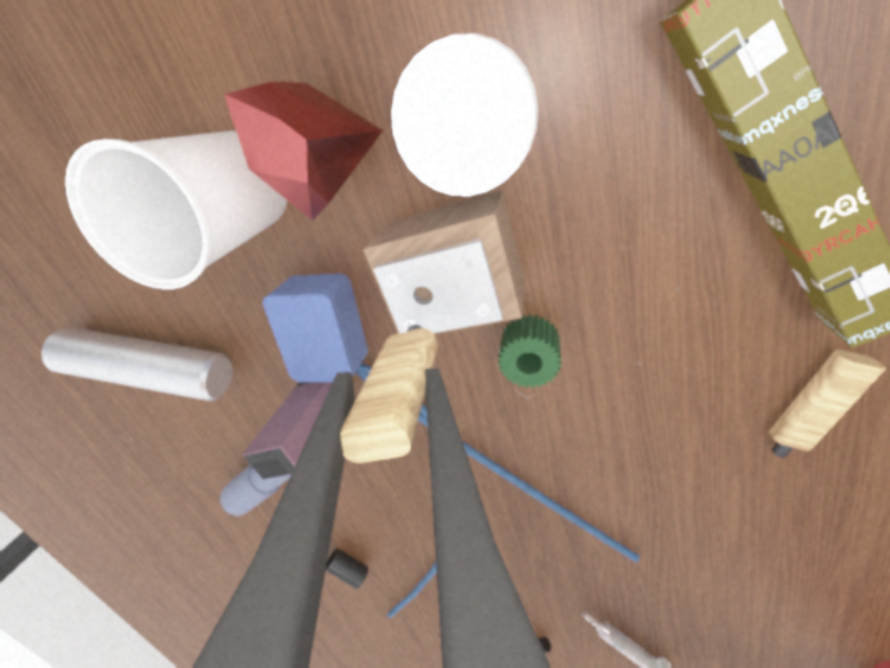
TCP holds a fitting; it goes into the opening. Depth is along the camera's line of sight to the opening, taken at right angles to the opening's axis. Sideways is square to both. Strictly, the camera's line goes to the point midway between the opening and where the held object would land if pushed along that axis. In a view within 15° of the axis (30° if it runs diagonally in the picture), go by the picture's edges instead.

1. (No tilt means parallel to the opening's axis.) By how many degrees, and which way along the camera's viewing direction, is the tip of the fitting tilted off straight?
5° away from the camera

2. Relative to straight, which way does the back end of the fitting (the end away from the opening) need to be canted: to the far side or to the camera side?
Far side

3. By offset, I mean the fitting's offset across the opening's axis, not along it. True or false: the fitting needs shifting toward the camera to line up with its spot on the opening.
True

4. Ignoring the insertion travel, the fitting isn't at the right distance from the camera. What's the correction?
Bring it closer to the camera.

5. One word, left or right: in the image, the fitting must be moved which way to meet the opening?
left

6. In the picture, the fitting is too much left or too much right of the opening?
Too much right

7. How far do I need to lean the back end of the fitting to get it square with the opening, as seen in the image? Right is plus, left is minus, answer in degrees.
-2°

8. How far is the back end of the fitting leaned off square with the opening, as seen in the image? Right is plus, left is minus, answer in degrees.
2°

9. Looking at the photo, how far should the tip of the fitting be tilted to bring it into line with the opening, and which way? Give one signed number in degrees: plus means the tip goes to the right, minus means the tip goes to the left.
2°
